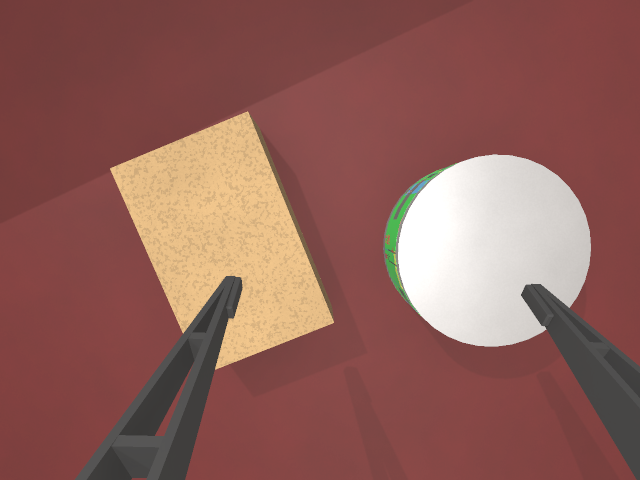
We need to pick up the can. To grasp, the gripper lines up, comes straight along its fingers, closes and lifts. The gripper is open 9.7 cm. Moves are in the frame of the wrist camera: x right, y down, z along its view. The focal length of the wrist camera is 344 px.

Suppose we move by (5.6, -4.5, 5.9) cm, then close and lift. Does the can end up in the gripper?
Yes.

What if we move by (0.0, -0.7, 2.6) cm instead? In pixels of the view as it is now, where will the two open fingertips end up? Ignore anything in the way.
(256, 258) and (485, 264)

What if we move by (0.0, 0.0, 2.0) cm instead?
(253, 275) and (493, 282)

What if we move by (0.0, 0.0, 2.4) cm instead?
(255, 274) and (488, 280)
